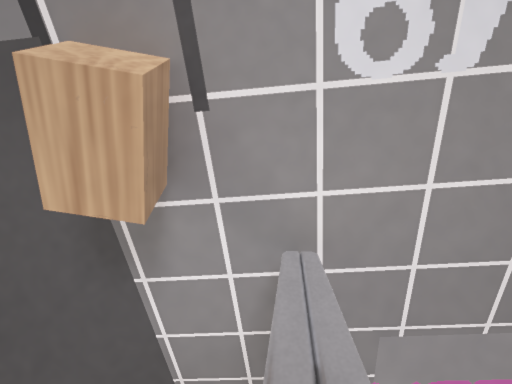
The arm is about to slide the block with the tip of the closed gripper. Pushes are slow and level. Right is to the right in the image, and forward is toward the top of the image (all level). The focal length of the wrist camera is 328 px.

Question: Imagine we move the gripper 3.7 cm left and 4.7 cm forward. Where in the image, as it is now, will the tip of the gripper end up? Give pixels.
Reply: (125, 81)

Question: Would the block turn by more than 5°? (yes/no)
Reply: yes

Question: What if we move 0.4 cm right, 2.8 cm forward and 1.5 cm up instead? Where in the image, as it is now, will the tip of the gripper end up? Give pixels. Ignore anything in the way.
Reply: (337, 204)

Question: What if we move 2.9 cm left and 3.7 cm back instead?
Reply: (202, 344)

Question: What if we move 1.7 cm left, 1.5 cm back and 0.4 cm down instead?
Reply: (237, 287)
